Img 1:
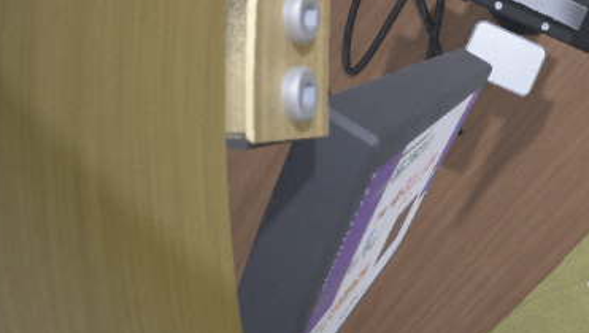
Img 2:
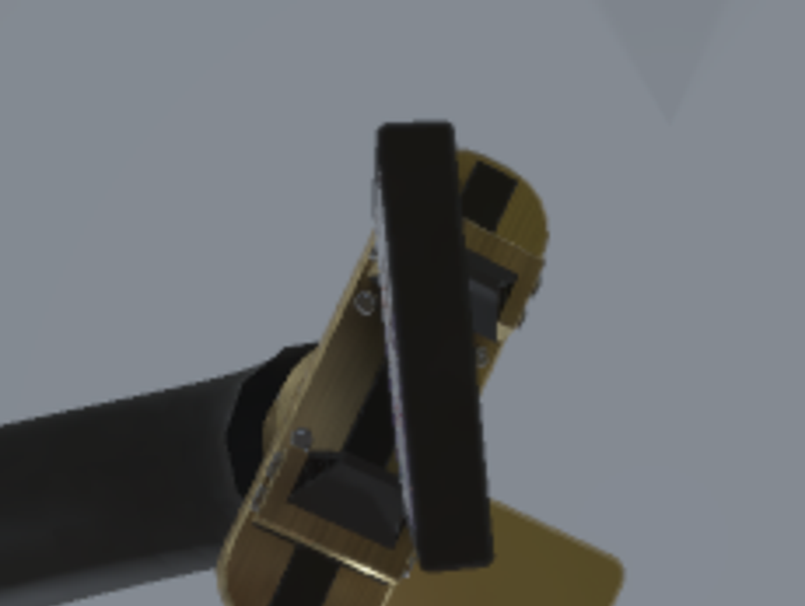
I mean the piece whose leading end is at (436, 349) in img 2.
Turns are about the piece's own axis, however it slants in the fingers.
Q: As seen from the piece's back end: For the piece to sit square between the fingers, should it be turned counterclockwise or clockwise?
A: counterclockwise
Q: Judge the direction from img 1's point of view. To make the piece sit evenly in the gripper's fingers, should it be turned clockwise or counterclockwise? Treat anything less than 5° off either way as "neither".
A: counterclockwise
